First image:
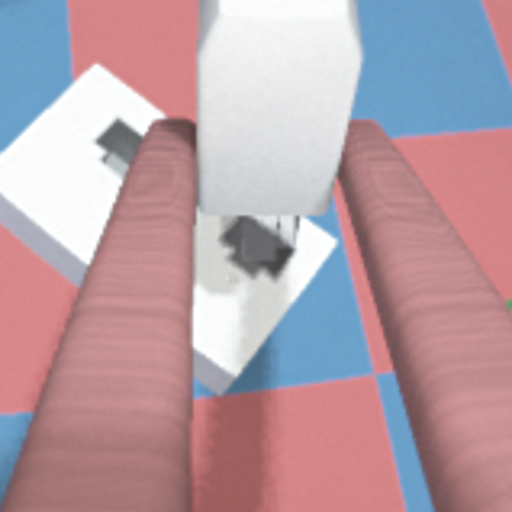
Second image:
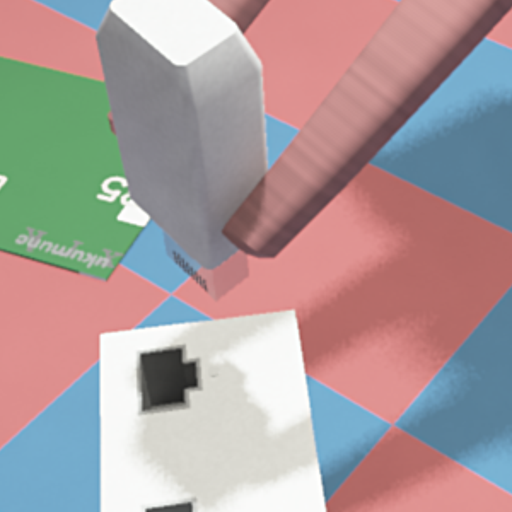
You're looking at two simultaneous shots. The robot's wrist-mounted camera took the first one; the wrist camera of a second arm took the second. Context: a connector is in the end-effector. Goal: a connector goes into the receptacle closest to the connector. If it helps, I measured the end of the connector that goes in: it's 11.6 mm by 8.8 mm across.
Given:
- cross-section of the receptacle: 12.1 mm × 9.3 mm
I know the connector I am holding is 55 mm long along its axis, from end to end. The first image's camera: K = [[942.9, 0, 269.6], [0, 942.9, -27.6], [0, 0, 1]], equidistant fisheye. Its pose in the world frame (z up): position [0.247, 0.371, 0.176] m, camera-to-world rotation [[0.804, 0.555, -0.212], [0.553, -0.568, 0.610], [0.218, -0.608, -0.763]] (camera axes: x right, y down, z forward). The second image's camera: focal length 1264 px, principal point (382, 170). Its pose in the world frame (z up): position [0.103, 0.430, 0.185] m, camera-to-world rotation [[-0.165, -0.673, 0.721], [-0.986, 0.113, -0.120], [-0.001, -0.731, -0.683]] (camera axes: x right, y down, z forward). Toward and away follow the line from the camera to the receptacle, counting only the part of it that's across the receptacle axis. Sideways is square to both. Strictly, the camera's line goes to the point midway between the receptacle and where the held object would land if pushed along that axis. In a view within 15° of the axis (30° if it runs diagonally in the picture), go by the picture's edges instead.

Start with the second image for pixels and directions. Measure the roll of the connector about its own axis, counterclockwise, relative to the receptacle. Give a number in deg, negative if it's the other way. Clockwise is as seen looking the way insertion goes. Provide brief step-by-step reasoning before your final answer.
Across its lower end, its midline runs from (185, 283) to (229, 249)
Matched to the receptacle, that would run from (179, 269) to (236, 262)
So it's rolled about 36° counterclockwise
Answer: 36
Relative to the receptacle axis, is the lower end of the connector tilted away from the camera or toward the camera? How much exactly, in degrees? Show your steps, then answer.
If it were straight, the connector would be seen about 43° from end-on
It's seen about 32° from end-on
Its rear end leans 43 - 32 = 11° toward the camera, so its lower end points away from the camera
Answer: 11 degrees away
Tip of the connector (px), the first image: (257, 229)
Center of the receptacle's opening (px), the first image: (259, 244)
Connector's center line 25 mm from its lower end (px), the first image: (266, 140)
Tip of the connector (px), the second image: (208, 266)
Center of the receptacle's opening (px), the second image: (162, 378)
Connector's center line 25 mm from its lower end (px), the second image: (194, 168)
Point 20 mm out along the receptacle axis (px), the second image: (147, 299)
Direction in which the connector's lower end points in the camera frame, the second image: [-0.04, 0.59, 0.80]
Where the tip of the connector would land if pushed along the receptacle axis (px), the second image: (222, 371)
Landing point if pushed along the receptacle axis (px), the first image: (227, 283)
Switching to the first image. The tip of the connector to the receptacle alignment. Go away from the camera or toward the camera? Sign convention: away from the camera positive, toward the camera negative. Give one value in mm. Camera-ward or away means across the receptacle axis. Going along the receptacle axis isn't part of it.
9.9
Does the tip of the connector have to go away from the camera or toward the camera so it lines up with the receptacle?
Away
